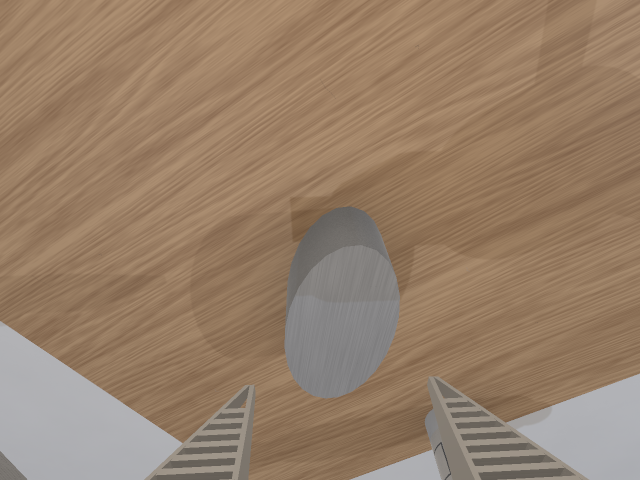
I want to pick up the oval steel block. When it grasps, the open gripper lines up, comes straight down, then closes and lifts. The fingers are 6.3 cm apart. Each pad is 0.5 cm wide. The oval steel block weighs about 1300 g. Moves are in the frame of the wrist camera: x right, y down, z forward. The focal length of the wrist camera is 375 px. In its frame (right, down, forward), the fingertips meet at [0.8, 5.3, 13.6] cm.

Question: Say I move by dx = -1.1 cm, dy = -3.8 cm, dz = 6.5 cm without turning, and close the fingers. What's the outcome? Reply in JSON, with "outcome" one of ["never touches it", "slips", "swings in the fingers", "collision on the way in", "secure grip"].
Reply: {"outcome": "collision on the way in"}

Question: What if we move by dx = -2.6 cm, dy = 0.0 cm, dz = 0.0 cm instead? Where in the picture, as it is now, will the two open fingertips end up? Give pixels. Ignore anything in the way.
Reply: [181, 388] and [355, 380]

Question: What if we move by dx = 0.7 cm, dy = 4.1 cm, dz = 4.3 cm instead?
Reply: [284, 438] and [415, 431]

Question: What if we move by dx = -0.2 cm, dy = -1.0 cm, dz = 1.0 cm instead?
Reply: [254, 353] and [415, 346]

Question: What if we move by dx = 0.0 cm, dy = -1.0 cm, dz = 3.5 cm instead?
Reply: [268, 337] and [406, 331]

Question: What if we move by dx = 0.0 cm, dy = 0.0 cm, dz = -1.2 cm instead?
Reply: [248, 403] and [438, 394]

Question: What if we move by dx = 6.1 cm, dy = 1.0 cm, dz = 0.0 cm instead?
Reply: [423, 416] and [593, 408]
